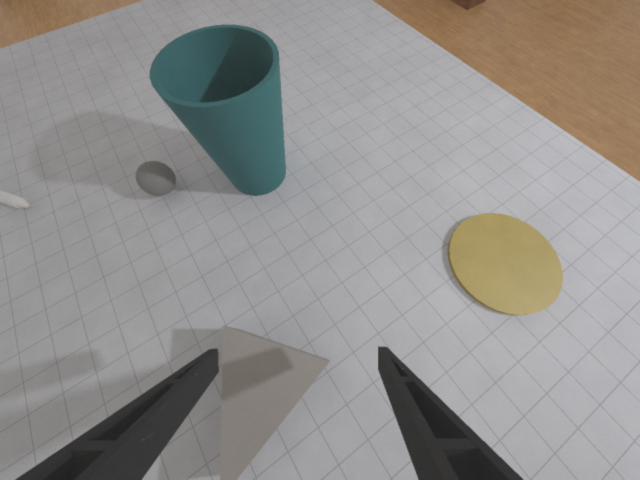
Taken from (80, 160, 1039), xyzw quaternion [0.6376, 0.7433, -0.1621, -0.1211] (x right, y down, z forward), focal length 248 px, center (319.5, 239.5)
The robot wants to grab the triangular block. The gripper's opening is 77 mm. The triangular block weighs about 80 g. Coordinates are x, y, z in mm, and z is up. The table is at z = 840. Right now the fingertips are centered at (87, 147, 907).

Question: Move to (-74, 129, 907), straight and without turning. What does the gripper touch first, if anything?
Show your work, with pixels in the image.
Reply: Path of the gripper's tip: (297, 359) to (316, 116)
Height above the table: 67 mm to 67 mm
After 130 mm, a finger hits the cup at (252, 143).
Answer: The cup

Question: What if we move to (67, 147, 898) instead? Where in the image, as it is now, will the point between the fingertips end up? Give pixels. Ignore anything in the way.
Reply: (306, 318)

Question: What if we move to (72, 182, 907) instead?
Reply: (374, 338)

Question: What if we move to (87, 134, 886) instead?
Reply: (279, 353)

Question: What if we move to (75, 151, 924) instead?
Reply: (308, 331)

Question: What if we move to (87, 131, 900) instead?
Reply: (268, 353)

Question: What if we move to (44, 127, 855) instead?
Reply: (290, 288)
